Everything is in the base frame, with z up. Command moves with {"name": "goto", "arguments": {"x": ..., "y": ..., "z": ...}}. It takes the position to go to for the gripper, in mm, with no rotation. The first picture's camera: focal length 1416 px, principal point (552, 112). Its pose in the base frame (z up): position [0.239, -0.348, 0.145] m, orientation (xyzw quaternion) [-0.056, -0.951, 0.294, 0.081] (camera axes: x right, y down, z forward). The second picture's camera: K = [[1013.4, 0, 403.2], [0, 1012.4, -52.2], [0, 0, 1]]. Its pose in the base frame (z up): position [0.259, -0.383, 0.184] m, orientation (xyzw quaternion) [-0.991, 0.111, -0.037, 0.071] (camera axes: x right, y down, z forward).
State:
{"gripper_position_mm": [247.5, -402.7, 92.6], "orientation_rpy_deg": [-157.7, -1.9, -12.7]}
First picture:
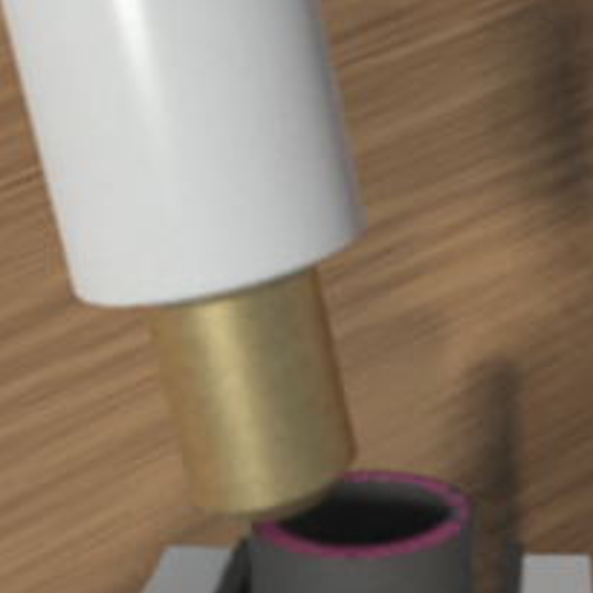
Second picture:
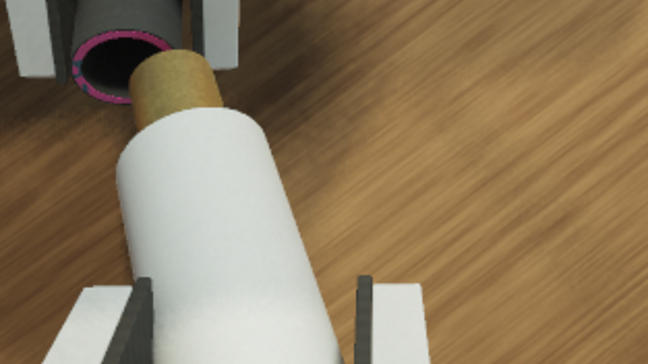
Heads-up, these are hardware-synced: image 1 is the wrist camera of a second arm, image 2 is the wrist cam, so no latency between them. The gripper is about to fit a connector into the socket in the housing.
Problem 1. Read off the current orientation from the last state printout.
[-157.7, -1.9, -12.7]

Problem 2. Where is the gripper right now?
[247.5, -402.7, 92.6]

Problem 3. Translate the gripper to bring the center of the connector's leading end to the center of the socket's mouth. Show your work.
Now at [247.5, -402.7, 92.6]
Move by [-4.5, 1.6, 0.3]
x: 247.5 - 4.5 = 243.0
y: -402.7 + 1.6 = -401.1
z: 92.6 + 0.3 = 92.9
Final answer: {"name": "goto", "arguments": {"x": 243.0, "y": -401.1, "z": 92.9}}
